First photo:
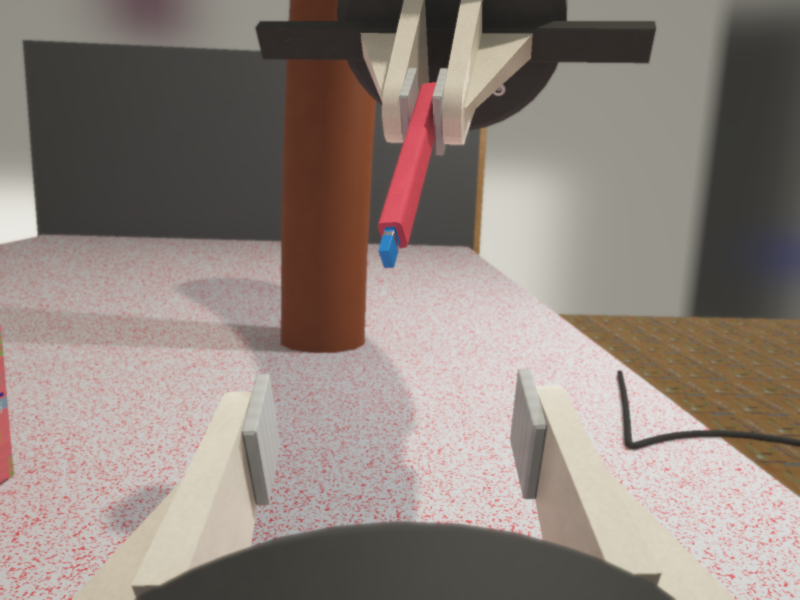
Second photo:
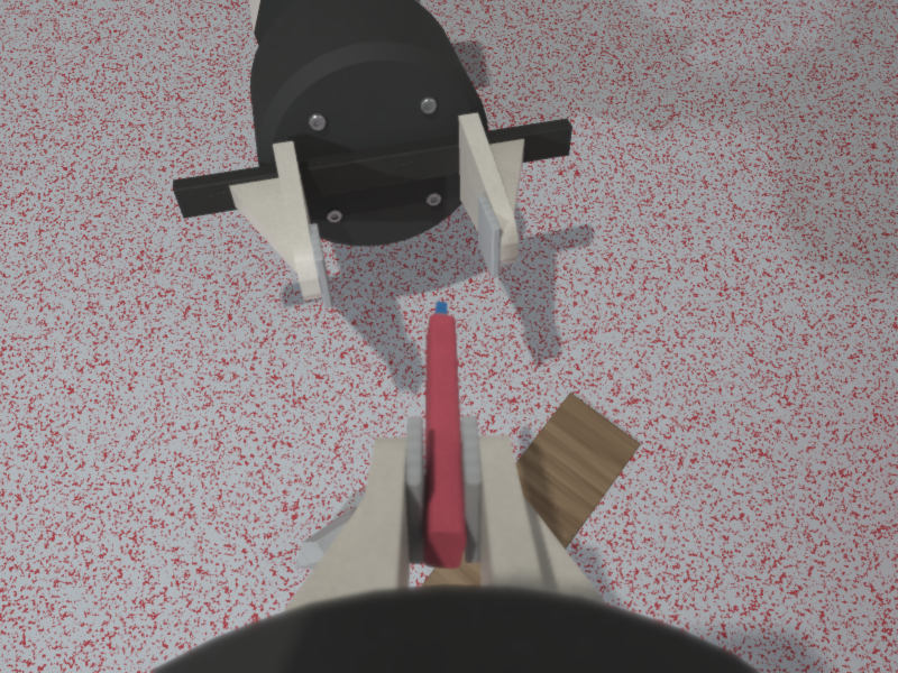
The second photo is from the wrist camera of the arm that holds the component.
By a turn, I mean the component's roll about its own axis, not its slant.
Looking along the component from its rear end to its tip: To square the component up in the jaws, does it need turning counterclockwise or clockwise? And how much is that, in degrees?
Counterclockwise, 9 degrees
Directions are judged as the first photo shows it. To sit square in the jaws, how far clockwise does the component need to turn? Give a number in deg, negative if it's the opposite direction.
9
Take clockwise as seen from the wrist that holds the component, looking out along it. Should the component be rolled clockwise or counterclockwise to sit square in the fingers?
Counterclockwise
